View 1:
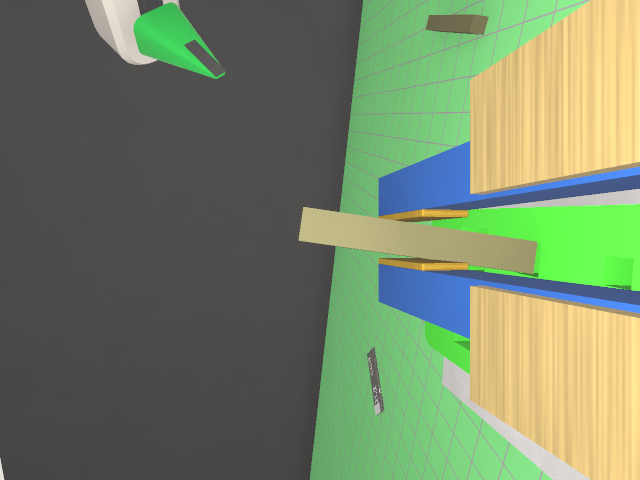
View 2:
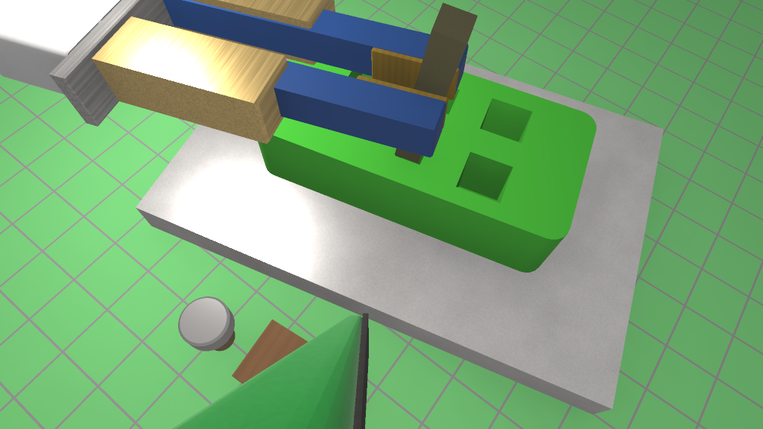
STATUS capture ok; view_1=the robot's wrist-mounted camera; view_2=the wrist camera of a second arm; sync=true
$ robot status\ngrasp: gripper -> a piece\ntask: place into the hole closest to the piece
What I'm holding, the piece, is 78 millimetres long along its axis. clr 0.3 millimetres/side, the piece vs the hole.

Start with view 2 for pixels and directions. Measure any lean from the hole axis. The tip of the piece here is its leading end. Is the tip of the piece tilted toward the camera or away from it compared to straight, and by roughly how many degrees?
Away from the camera, 7.0°
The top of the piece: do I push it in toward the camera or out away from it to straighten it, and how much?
Out away from the camera, 7.0 degrees
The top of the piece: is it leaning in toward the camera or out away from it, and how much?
In toward the camera, 7.0 degrees
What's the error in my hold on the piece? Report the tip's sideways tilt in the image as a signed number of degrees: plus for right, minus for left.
-5.5°
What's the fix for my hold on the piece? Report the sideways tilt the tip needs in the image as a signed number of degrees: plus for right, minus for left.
5.5°
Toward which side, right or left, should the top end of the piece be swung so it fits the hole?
left
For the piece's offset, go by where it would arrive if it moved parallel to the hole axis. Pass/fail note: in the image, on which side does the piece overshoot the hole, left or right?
Left
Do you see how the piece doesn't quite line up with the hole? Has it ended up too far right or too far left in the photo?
It's ended up too far left.
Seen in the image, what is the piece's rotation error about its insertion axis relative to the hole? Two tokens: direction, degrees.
anticlockwise 3.6
